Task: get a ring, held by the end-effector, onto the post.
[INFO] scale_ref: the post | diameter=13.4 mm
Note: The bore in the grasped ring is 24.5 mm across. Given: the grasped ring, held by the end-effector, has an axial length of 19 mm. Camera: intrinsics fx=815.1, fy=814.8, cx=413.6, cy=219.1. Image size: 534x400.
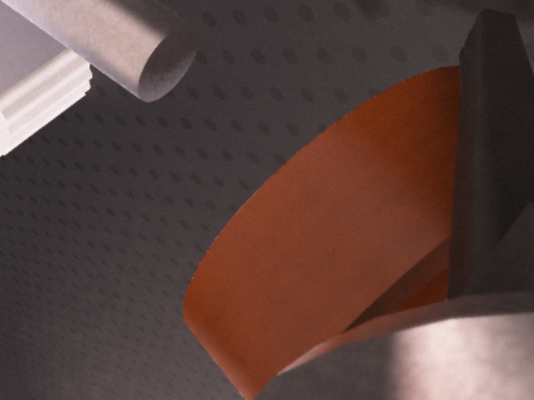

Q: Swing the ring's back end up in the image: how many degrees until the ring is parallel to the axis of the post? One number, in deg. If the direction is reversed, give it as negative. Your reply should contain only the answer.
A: 13
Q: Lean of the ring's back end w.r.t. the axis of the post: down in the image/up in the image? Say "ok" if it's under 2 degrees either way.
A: Down
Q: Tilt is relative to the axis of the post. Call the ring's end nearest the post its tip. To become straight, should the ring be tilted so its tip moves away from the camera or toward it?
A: It should be tilted so its tip moves toward the camera.
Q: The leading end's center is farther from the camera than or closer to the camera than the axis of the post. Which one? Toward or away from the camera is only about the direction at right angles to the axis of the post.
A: Farther
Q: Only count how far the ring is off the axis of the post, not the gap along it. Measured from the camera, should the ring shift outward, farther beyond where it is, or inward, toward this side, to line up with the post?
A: Inward
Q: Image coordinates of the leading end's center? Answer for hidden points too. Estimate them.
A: (342, 206)
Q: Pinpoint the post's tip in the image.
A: (169, 63)
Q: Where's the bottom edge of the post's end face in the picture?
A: (142, 100)
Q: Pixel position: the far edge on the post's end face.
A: (184, 74)
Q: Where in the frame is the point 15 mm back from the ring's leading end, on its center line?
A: (409, 282)
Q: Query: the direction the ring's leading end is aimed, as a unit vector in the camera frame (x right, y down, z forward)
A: [-0.65, -0.72, 0.23]
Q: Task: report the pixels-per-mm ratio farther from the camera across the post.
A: 2.9
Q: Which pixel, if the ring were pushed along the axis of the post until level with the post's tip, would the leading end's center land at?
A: (162, 79)
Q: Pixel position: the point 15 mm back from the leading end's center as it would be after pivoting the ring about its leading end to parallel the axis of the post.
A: (426, 265)
